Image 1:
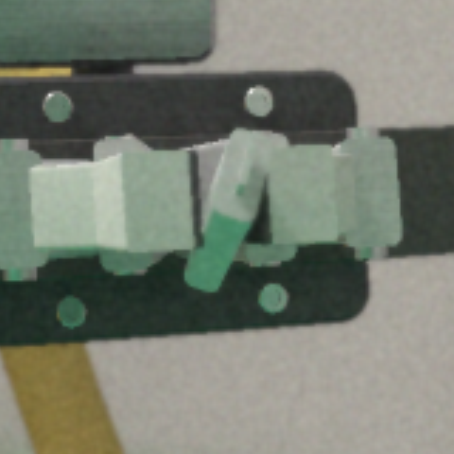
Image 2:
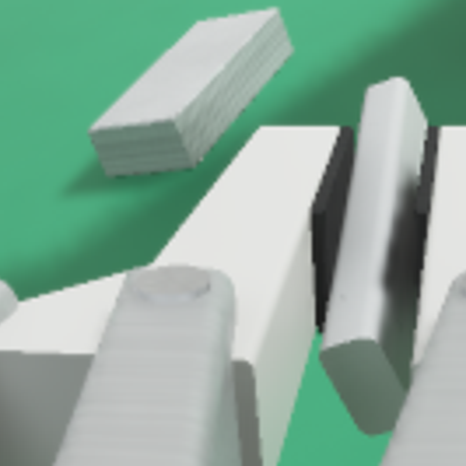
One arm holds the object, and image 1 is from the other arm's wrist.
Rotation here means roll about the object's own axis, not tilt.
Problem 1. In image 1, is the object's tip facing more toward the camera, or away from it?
Toward

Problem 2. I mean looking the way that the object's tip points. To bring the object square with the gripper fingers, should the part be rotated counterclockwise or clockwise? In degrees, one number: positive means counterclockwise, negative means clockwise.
-21
